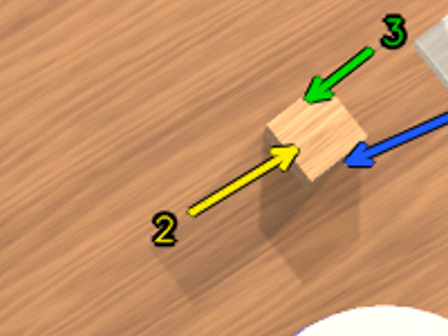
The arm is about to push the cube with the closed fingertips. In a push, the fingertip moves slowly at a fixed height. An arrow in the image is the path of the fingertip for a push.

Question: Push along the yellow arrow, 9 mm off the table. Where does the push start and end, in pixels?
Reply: From (191, 212) to (293, 150)

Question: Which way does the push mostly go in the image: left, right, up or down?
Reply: right

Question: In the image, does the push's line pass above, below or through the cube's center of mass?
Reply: Through it

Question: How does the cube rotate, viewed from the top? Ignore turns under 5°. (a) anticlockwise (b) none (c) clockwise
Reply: b
